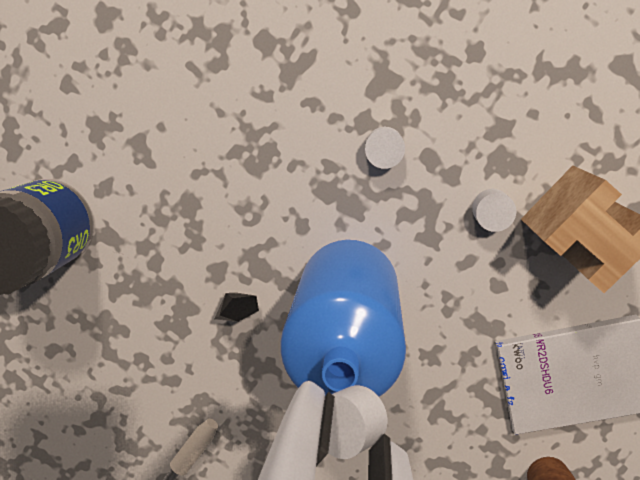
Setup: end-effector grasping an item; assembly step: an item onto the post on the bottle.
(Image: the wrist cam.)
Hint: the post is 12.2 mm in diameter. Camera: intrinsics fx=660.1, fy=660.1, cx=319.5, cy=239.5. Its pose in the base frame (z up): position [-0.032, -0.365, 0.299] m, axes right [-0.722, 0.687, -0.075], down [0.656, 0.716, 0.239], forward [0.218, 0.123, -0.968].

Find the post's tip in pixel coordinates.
[339, 375]

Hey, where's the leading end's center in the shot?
[361, 415]

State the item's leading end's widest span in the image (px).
63 px

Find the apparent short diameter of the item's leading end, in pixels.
49 px

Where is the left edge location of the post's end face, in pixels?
[321, 374]

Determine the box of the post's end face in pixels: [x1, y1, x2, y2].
[321, 358, 358, 392]

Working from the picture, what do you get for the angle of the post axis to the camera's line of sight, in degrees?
26 deg

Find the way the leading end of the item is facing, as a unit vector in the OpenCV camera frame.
[0.57, -0.04, 0.82]

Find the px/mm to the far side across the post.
2.8

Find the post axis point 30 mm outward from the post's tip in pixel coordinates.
[335, 421]

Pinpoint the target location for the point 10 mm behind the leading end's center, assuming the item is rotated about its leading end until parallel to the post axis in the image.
[360, 433]

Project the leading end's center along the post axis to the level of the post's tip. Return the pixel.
[362, 367]

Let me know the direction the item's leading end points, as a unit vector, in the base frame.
[-0.26, 0.46, -0.85]

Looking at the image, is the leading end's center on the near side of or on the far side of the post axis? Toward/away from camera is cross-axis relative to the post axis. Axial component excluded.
Near side

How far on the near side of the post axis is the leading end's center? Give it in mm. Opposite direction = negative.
4

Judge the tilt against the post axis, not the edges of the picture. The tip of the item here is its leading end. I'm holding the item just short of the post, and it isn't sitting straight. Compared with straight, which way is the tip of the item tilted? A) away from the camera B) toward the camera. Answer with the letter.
A

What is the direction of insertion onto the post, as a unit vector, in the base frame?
[0.00, 0.00, -1.00]

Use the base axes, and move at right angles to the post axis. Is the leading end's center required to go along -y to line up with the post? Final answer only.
Yes
